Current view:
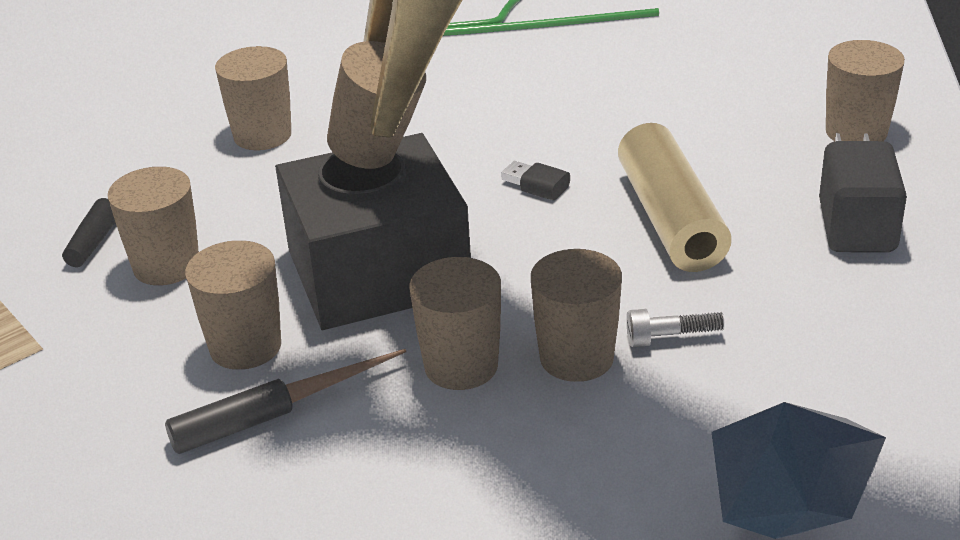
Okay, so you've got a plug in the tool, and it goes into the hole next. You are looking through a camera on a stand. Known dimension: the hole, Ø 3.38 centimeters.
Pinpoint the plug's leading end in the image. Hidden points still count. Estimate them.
(361, 144)
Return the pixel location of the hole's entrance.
(361, 168)
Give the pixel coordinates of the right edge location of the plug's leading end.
(394, 149)
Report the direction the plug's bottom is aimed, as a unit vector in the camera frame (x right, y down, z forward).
[-0.28, 0.68, 0.67]
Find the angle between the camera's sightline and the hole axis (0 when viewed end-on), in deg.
57.7 degrees
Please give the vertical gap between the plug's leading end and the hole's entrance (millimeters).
7 mm
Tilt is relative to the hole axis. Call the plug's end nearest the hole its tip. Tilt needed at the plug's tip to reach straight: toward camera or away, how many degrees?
Toward, 10.2°
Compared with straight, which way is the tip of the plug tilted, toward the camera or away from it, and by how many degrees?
Away from the camera, 10.2°
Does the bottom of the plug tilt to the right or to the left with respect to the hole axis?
left
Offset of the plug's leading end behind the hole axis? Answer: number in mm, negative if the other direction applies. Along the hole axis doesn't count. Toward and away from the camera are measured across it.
8
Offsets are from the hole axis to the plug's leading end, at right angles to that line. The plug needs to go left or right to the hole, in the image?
Left
